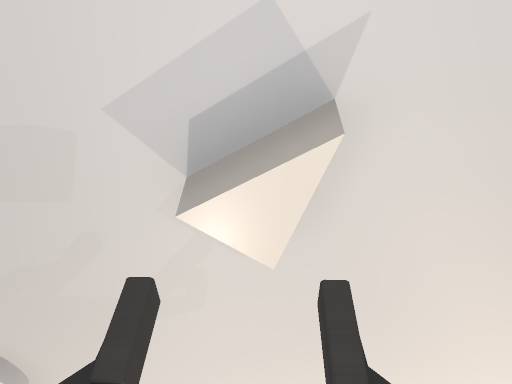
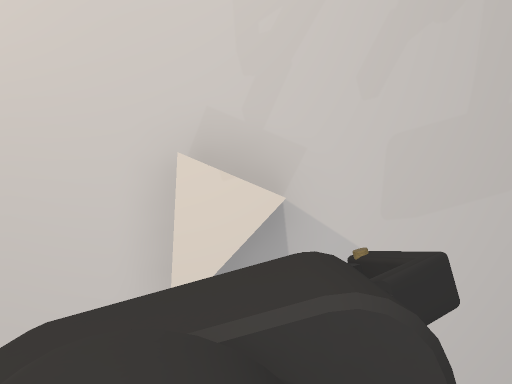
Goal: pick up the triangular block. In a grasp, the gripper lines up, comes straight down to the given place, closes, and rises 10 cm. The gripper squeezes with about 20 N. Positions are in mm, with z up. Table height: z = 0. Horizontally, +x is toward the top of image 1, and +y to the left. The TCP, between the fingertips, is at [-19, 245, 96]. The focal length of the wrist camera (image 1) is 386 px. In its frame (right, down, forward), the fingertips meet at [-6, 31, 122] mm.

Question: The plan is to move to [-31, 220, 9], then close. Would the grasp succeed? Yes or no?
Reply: No

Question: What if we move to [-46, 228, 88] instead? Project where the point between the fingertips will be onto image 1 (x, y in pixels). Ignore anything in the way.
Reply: [286, 319]

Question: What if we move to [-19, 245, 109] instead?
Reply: [234, 328]
